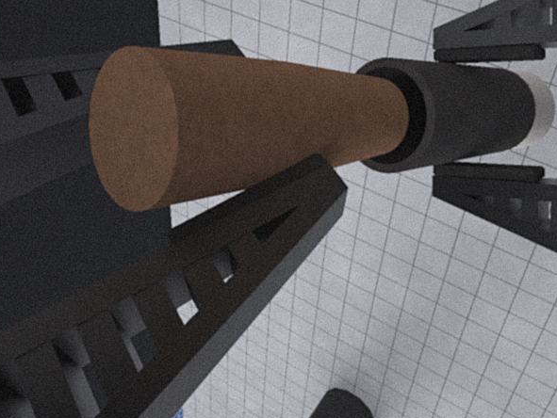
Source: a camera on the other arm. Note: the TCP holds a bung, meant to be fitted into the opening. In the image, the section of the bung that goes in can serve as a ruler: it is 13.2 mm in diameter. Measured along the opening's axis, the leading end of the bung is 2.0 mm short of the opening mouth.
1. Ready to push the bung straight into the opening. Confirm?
Yes. It's lined up and straight, so guide it straight in.
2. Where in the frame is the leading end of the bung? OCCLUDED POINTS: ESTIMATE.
(376, 116)
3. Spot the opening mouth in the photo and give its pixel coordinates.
(384, 115)
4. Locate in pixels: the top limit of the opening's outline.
(382, 66)
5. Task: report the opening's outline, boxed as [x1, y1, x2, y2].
[347, 66, 426, 164]
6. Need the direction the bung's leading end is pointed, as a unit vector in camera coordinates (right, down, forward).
[0.59, -0.03, 0.80]
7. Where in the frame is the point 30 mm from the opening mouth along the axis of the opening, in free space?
(200, 125)
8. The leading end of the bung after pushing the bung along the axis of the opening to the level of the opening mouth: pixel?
(384, 115)
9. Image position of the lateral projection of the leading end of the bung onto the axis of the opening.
(376, 116)
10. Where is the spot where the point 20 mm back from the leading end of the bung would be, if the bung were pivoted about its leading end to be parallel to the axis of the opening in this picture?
(264, 121)
